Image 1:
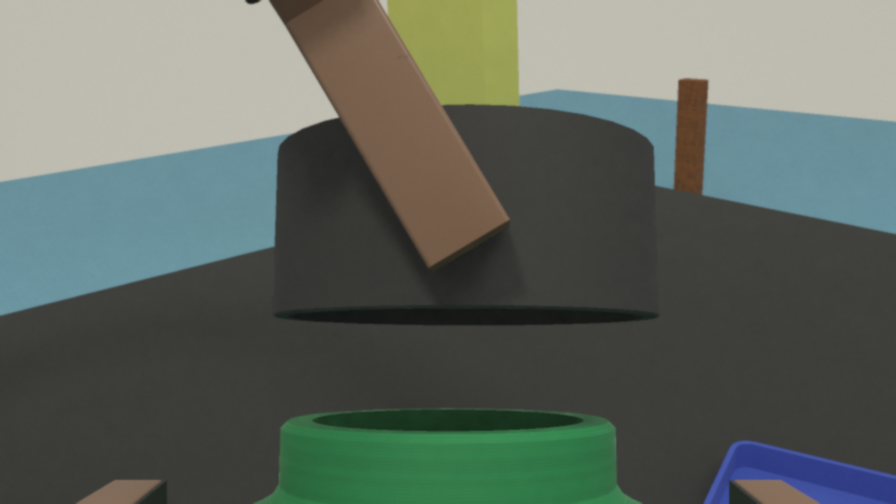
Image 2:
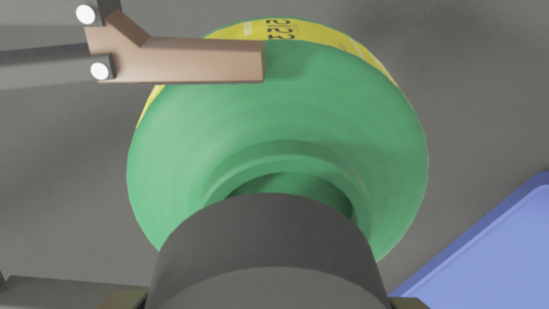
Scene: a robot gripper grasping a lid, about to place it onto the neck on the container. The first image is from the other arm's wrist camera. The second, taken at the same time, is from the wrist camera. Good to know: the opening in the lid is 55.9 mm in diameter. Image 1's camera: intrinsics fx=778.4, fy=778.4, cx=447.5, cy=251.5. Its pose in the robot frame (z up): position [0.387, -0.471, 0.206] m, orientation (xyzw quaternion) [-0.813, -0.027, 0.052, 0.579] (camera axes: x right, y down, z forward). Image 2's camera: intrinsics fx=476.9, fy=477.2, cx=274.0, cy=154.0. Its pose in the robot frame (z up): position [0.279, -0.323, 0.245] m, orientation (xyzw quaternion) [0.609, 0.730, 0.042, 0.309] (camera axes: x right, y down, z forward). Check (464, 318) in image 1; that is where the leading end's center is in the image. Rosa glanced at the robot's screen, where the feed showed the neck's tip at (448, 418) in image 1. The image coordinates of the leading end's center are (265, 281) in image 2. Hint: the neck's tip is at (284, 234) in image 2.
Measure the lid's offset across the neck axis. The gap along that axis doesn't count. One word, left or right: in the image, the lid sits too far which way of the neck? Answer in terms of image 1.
right
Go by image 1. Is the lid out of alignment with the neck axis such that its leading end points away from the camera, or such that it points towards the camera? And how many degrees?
0 degrees
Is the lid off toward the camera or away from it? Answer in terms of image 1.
toward
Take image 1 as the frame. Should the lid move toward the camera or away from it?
away
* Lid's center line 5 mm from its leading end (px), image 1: (465, 287)
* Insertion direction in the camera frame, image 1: [0.00, 0.99, -0.13]
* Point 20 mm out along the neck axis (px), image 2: (290, 282)
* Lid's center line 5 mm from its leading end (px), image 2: (266, 295)
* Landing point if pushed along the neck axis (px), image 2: (263, 242)
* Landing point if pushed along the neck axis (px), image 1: (465, 421)
